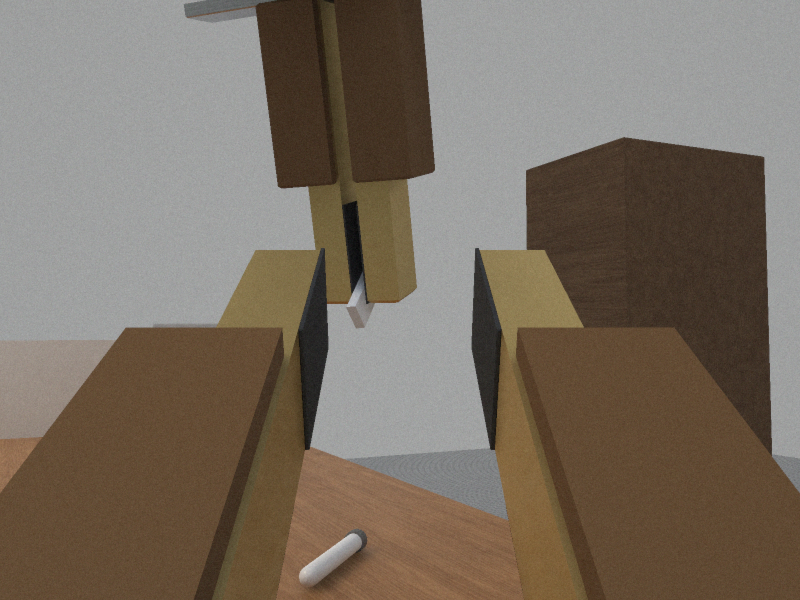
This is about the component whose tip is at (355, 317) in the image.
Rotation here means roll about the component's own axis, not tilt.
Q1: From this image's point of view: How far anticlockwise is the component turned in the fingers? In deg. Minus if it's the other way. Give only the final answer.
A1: 6
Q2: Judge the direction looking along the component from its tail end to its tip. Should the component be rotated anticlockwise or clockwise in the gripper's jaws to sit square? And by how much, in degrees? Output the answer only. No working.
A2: 6 degrees anticlockwise
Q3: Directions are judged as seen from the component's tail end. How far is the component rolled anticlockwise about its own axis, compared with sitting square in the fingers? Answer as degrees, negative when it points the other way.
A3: -6
